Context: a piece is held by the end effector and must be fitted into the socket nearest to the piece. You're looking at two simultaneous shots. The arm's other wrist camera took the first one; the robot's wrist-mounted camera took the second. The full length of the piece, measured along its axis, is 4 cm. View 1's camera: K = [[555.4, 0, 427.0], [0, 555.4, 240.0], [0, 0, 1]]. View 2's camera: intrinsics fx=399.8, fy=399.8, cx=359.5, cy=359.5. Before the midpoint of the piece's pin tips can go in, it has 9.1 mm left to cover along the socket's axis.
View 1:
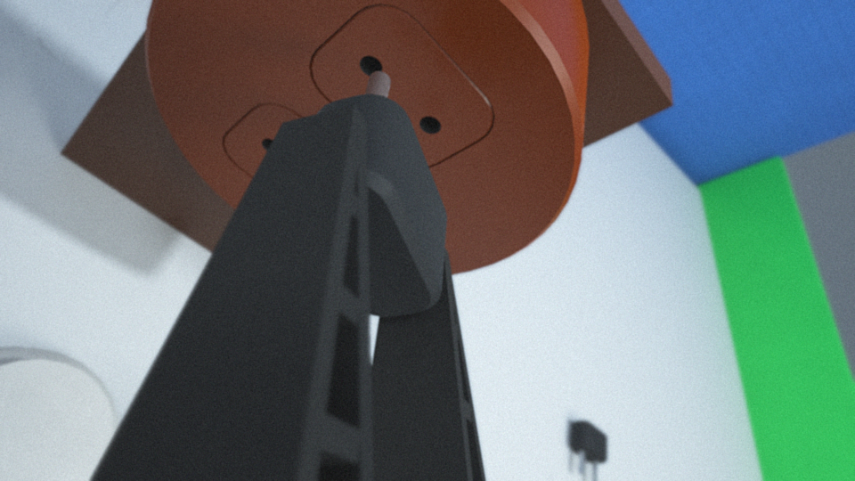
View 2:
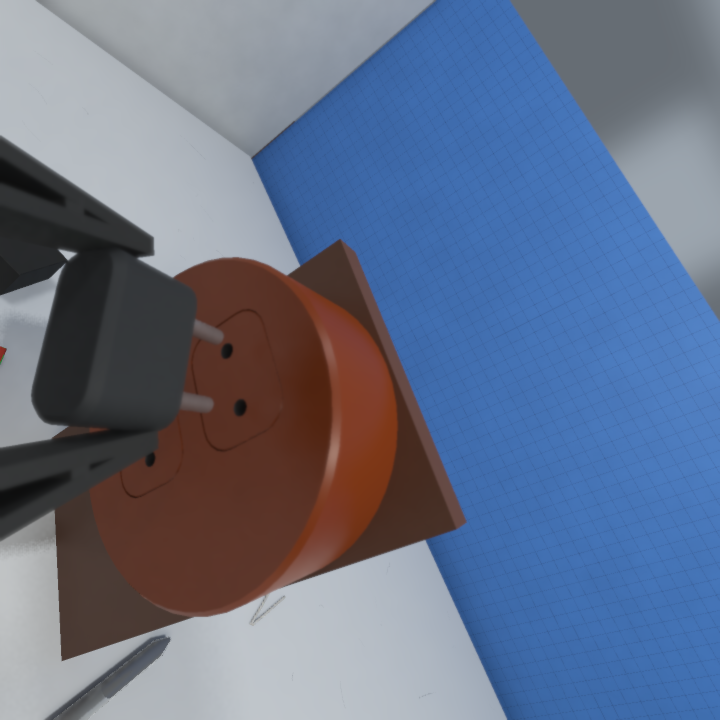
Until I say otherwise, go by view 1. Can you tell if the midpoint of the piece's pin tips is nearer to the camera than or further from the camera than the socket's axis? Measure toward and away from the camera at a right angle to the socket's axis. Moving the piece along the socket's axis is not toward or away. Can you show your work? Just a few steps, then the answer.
View 1: tip at (396, 118), socket at (401, 96)
View 2: tip at (213, 370), socket at (233, 378)
Let g be the gap along the axis, d the offset away from view 1's camera, and s the offset to the right in view 1
s ≈ 0.7 mm
In view 1 it looks 4.6 mm out along the axis: 0.63 g + 0.78 d = 4.6
In view 2 it looks -1.0 mm across the axis (down is positive): 0.87 d + 0.49 s = -1.0
Solving: g = 9.2 mm, d = -1.5 mm
Answer: Nearer
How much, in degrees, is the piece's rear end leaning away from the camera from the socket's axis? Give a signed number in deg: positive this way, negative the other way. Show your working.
Tip at (396, 118)
30 mm back along its center line: (376, 217)
If it were straight, that would be at (354, 223)
The difference has a component of 12.7 px nearer to the camera
At about 3.49 px/mm, that's 12.7 / 3.49 = 3.6 mm
Its rear end leans asin(3.6 / 30) = 7° that way, so its tip points further from the camera
Answer: -7
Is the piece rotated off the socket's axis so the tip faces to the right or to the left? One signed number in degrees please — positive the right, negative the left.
-6
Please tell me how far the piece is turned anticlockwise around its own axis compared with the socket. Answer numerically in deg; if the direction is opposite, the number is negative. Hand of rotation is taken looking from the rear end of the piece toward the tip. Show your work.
Across its tip, its midline runs from (387, 120) to (405, 116)
Matched to the socket, that would run from (389, 124) to (403, 113)
So it's rolled about 25° clockwise
Answer: -25
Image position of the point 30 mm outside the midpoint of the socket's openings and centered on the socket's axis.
(363, 191)
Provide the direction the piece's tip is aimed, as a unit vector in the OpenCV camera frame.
[0.08, -0.72, 0.69]
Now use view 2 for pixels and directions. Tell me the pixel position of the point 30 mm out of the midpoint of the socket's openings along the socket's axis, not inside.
(138, 359)
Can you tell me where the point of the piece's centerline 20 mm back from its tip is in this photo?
(156, 354)
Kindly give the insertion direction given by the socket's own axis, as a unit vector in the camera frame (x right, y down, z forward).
[0.47, 0.19, 0.86]
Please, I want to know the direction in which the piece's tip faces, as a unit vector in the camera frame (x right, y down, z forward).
[0.32, 0.22, 0.92]
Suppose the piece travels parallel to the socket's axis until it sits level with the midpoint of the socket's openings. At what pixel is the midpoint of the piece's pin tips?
(237, 375)
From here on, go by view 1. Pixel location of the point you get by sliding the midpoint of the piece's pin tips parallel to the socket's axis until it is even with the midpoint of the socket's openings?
(406, 93)
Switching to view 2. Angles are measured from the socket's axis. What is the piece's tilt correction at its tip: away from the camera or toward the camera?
The tip needs 9° toward the camera.
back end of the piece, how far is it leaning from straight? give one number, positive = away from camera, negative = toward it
-9°
